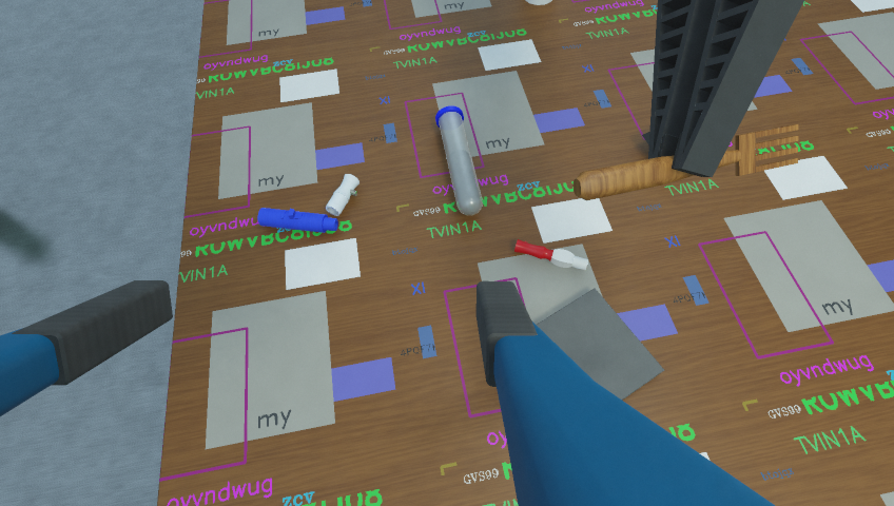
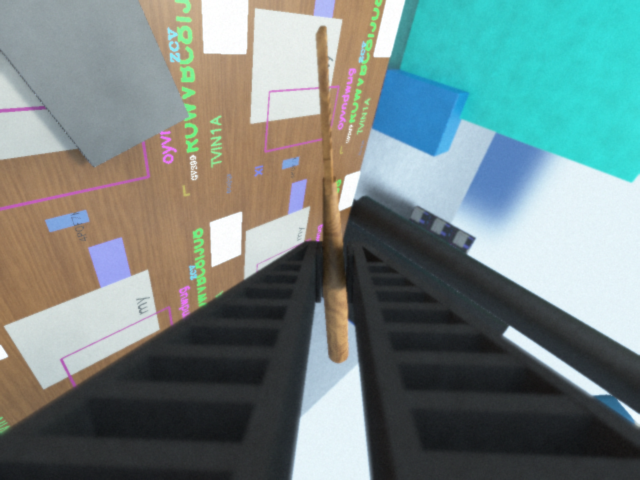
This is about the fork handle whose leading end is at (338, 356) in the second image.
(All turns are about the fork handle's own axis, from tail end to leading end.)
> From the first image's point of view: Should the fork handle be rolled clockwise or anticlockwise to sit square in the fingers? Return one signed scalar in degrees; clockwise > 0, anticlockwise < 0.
0
